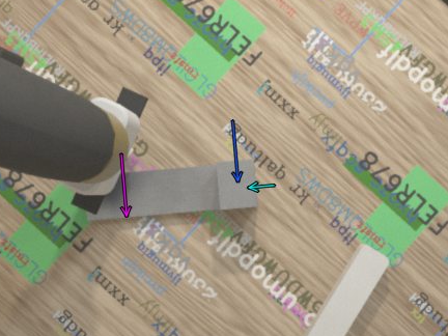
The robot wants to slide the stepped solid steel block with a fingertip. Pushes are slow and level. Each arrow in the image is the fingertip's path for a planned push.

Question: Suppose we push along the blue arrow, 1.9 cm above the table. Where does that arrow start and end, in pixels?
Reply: From (232, 120) to (237, 181)

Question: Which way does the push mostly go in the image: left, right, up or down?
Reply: down

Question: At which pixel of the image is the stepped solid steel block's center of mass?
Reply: (199, 188)

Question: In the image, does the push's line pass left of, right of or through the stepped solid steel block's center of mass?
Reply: Right of it

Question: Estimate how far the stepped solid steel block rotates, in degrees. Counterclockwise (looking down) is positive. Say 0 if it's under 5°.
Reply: -20
